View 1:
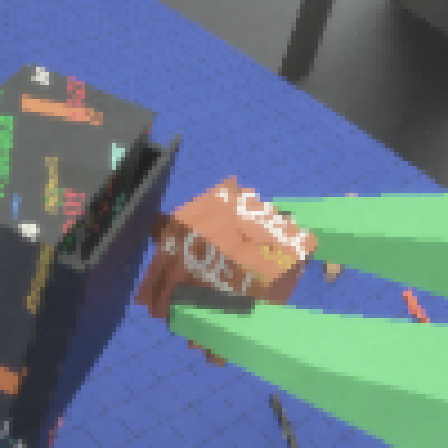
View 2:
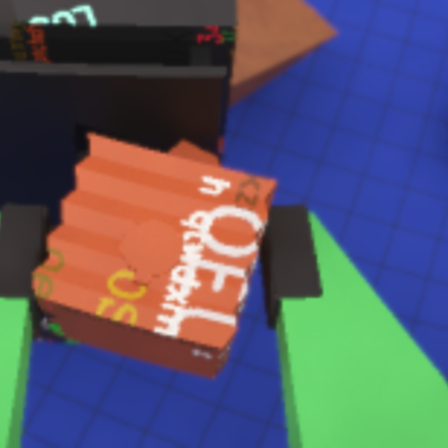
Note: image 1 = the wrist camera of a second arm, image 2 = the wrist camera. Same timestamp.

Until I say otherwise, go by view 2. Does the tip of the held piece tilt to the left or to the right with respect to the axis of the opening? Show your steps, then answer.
Tip at [193, 151]
30 mm back along its center line: [138, 317]
If it were straight, that would be at [195, 321]
The difference has a component of 56.7 px to the left
At about 6.87 px/mm, that's 56.7 / 6.87 = 8.3 mm
Its rear end leans asin(8.3 / 30) = 16° that way, so its tip points to the right
=> Right

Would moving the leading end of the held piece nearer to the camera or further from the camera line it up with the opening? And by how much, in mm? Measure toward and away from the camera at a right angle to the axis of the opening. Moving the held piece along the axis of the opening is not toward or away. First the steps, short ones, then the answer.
View 2: tip at [193, 151], opening at [97, 142]
View 1: tip at [158, 219], opening at [135, 246]
Let g be the gap along the axis, d the offset away from view 2's camera, and s the offset to the right in view 2
s ≈ 15.6 mm
In view 2 it looks 0.7 mm out along the axis: 0.87 g + 0.5 d - 0.03 s = 0.7
In view 1 it looks -8.1 mm across the axis (down is positive): 0.83 d - 0.55 s = -8.1
Solving: g = 1.0 mm, d = 0.6 mm
=> Nearer, 0.6 mm

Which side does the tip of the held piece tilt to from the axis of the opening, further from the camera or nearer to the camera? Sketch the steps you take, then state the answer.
If it were straight, the held piece would be seen about 61° from end-on
It's seen about 66° from end-on
Its rear end leans 66 - 61 = 5° further from the camera, so its tip points nearer to the camera
=> Nearer

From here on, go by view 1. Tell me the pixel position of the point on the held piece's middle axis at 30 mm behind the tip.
[257, 294]

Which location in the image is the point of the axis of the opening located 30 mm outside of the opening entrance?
[255, 300]

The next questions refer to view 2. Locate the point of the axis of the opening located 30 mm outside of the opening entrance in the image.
[87, 311]

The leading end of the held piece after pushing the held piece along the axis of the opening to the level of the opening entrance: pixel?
[193, 146]

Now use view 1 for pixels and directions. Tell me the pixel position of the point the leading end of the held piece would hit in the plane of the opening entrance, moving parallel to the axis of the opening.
[155, 217]

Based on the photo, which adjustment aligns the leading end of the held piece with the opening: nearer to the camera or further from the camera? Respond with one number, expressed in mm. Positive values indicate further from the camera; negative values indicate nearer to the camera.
-13.5

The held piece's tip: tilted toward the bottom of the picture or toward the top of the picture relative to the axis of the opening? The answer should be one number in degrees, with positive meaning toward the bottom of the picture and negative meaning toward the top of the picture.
-13
